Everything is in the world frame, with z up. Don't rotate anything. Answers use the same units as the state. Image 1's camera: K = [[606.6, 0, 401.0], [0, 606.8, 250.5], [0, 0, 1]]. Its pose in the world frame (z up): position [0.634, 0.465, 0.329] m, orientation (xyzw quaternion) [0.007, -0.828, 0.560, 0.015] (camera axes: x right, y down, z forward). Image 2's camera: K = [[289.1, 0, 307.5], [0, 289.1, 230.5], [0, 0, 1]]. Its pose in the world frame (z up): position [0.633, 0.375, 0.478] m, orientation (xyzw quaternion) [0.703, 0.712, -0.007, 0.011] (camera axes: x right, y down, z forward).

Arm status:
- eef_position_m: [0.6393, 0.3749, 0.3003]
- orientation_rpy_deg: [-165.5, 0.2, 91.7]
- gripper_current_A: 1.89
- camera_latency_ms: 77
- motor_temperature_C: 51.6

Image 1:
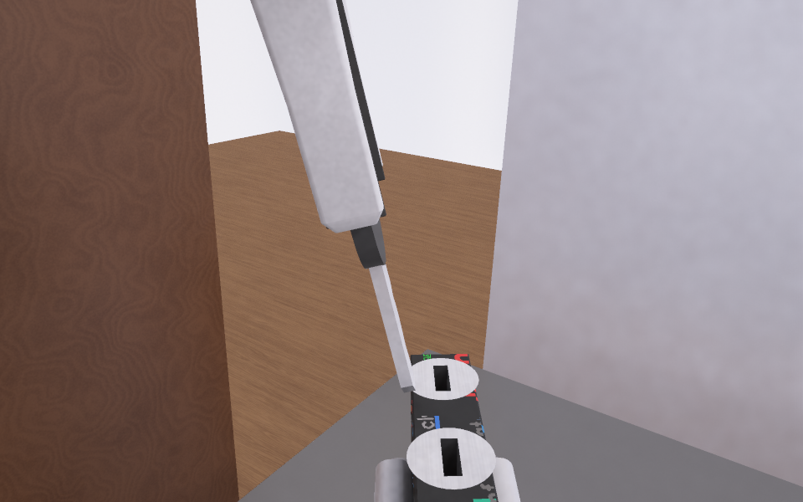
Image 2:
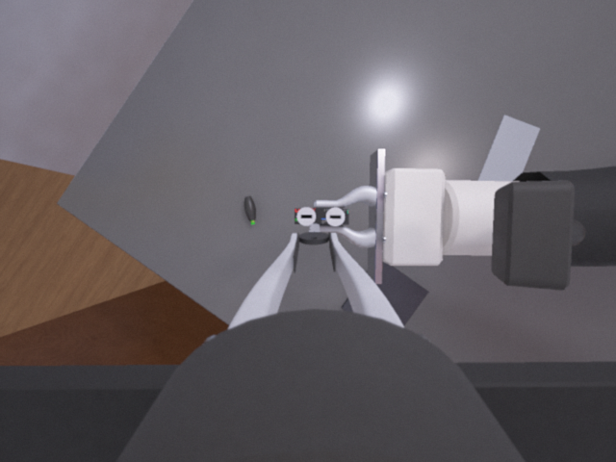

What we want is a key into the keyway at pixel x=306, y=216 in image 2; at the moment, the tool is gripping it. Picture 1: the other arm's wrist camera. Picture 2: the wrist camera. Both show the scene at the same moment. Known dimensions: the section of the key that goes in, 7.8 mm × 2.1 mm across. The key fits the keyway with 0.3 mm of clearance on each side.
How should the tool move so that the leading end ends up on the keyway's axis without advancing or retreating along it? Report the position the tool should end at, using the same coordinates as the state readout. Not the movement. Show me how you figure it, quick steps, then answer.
Now at [0.6393, 0.3749, 0.3003]
Move by [-0.0061, -0.0055, 0.0003]
x: 0.6393 - 0.0061 = 0.6332
y: 0.3749 - 0.0055 = 0.3694
z: 0.3003 + 0.0003 = 0.3006
So: [0.6332, 0.3694, 0.3006]
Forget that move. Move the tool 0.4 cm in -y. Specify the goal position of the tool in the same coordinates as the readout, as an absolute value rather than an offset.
[0.6393, 0.3709, 0.3003]
